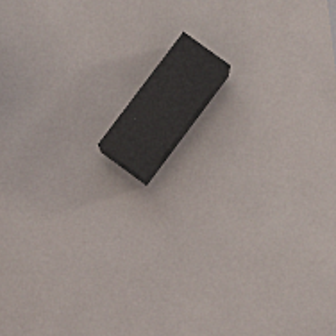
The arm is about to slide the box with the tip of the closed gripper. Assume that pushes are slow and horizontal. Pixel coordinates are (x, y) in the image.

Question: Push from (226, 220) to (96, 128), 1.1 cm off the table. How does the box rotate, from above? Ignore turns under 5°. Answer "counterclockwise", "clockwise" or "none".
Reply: clockwise
